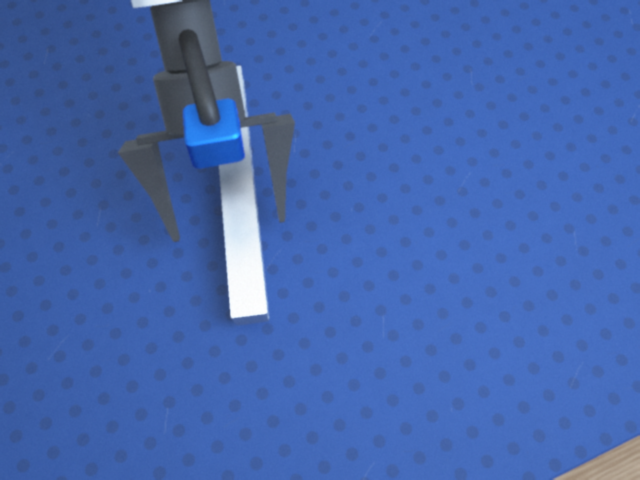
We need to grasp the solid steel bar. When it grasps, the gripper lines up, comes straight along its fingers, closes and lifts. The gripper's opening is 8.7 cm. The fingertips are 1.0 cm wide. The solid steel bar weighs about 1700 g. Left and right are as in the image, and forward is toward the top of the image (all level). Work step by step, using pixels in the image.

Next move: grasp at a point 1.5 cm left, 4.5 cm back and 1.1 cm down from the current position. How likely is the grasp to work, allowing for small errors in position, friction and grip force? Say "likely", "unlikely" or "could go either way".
Open fingertips: (159, 293) and (260, 274)
Their height above the table: 1.5 cm
Way in: a finger hits the solid steel bar at (259, 245).
Answer: unlikely
